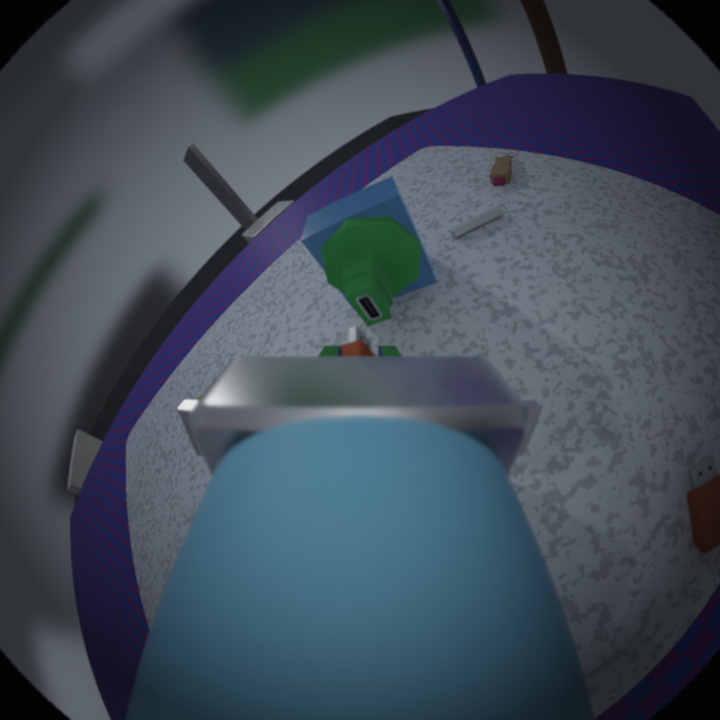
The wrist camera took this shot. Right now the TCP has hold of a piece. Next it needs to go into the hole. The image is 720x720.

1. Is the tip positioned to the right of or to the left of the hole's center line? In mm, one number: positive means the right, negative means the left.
-5
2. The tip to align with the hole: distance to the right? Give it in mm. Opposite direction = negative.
+5
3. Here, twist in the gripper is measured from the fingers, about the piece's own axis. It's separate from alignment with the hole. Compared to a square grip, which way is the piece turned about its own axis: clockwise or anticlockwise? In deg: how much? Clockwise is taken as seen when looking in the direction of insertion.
29° anticlockwise
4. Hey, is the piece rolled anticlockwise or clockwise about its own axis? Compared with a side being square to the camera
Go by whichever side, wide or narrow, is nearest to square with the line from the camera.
Anticlockwise
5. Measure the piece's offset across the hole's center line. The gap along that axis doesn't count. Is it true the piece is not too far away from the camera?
No
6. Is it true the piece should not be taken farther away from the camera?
Yes
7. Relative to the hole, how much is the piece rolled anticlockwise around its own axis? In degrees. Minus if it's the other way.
+2
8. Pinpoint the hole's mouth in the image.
(369, 307)
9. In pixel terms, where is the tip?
(360, 335)
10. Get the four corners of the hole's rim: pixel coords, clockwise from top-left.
(357, 299), (367, 295), (380, 315), (371, 319)
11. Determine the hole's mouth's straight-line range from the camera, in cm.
14.1 cm
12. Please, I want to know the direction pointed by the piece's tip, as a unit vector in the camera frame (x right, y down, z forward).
[0.00, -0.84, 0.55]
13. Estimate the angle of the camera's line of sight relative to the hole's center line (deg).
45
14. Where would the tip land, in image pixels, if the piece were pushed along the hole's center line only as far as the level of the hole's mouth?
(359, 313)
